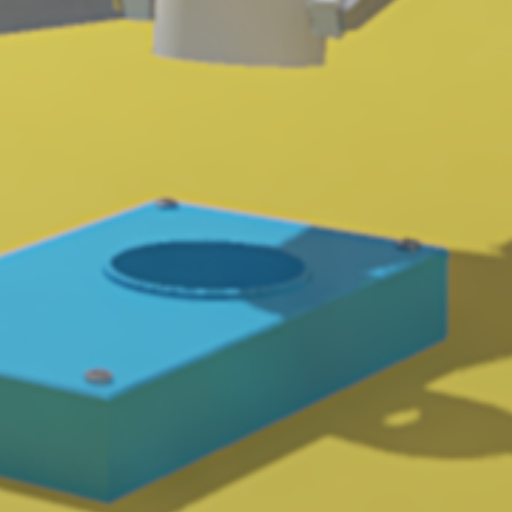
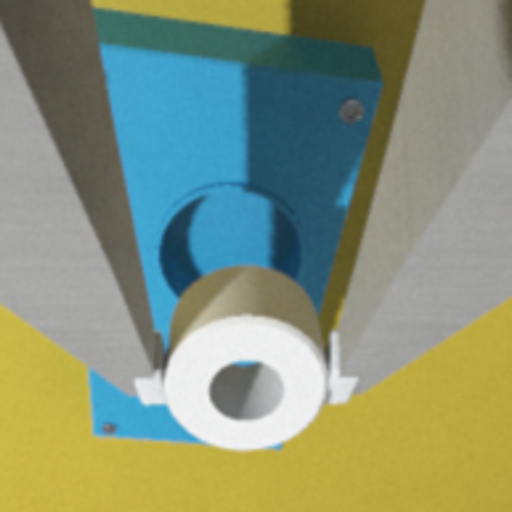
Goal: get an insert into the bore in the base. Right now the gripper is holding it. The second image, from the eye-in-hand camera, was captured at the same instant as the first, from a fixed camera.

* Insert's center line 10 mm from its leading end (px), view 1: [241, 4]
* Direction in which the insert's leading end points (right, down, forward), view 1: [-0.05, 1.00, 0.06]
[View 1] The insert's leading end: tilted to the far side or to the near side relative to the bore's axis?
Near side
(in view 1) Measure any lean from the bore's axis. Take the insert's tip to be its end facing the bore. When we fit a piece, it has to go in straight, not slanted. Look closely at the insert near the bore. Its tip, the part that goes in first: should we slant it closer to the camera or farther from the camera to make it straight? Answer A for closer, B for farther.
B
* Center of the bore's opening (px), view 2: [230, 260]
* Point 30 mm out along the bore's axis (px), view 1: [208, 104]
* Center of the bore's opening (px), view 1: [207, 264]
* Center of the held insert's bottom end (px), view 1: [238, 58]
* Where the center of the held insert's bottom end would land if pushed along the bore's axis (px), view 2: [241, 233]
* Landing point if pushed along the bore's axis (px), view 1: [237, 257]
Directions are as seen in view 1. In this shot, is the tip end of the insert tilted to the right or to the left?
It's tilted to the left.
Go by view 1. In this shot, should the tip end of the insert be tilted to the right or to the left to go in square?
It should be tilted to the right.
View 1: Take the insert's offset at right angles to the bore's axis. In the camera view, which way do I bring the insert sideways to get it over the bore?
To the left
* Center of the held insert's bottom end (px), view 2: [244, 336]
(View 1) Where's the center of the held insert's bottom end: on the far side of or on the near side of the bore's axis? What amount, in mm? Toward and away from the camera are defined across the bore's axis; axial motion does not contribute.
Far side, 5.5 mm
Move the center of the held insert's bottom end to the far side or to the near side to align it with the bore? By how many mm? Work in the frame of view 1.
Near side, 5.5 mm
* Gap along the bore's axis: 37.4 mm
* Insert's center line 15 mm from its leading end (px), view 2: [246, 379]
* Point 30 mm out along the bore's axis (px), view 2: [231, 339]
